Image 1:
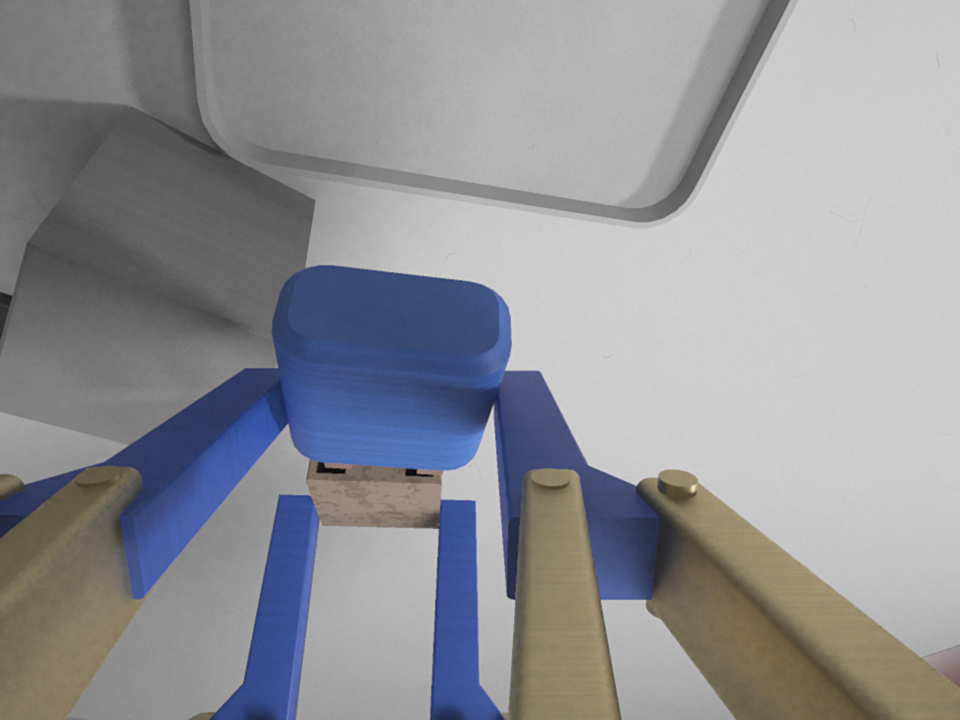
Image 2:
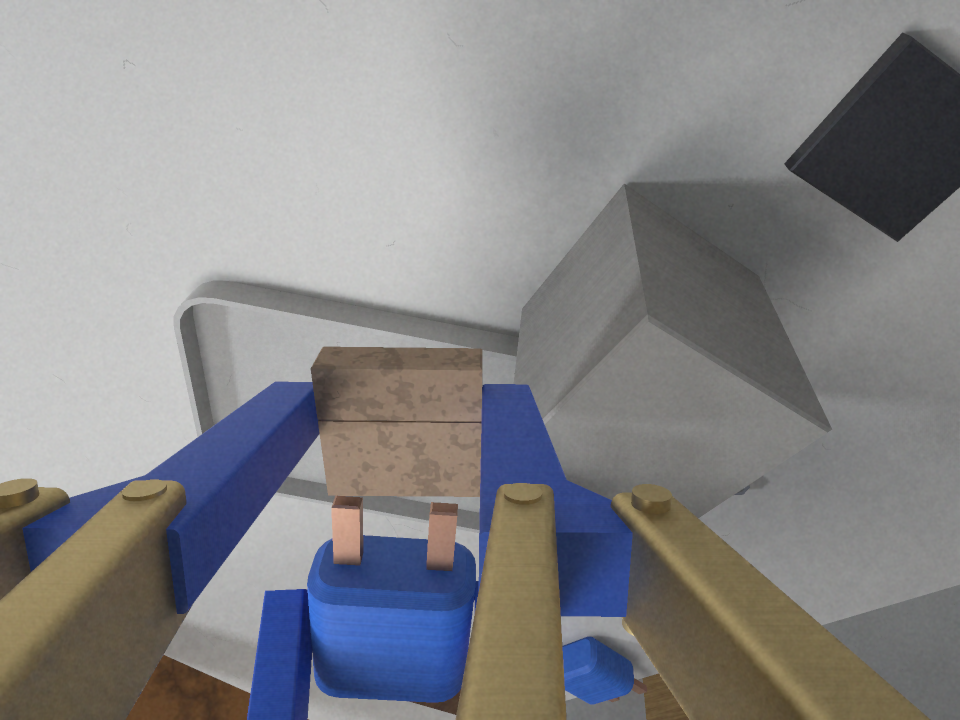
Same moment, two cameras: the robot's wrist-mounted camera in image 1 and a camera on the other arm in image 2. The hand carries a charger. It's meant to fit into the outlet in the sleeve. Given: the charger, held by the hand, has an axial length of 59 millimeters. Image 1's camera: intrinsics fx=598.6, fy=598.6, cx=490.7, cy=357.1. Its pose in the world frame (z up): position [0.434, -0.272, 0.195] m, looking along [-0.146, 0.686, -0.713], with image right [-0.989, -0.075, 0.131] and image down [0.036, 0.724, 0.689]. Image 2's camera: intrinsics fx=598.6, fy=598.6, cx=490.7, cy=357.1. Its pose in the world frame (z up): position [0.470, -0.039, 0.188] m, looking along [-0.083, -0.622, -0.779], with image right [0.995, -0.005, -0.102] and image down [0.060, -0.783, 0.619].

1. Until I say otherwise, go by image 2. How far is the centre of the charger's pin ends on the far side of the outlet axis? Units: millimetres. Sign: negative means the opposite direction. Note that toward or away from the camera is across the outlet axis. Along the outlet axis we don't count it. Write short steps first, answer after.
Image 2: tip at (395, 504), outlet at (407, 483)
Image 1: tip at (385, 464), outlet at (376, 466)
Let g be the gap along the axis, d the offset away from image 2's camera, and s the offset to the right in image 2
s ≈ -2.9 mm
In image 2 it looks 4.3 mm out along the axis: 0.78 g - 0.63 d - 0.01 s = 4.3
In image 1 it looks 0.0 mm out along the axis: 0.43 g + 0.84 d + 0.34 s = 0.0
Solving: g = 4.5 mm, d = -1.2 mm
Answer: -1.2
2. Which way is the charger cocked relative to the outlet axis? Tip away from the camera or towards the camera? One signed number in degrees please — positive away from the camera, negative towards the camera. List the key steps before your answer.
Tip at (395, 504)
50 mm back along its center line: (392, 646)
If it were straight, that would be at (406, 650)
The difference has a component of 5.9 px away from the camera
At about 3.29 px/mm, that's 5.9 / 3.29 = 1.8 mm
Its tail end leans asin(1.8 / 50) = 2° that way, so its tip points towards the camera
Answer: -2
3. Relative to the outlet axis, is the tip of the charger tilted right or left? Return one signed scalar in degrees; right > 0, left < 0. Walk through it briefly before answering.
Tip at (395, 504)
50 mm back along its center line: (392, 646)
If it were straight, that would be at (406, 650)
The difference has a component of 13.9 px left
At about 3.82 px/mm, that's 13.9 / 3.82 = 3.6 mm
Its tail end leans asin(3.6 / 50) = 4° that way, so its tip points right
Answer: 4
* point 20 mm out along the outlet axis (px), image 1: (371, 428)
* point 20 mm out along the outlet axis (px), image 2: (411, 549)
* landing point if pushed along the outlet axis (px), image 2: (394, 488)
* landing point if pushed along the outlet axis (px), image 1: (386, 472)
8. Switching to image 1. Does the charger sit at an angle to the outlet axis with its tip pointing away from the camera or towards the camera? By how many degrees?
0°
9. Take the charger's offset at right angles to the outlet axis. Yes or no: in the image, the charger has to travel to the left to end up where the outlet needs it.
Yes
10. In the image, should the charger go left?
Yes
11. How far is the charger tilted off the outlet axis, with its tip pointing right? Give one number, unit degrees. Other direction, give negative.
-5
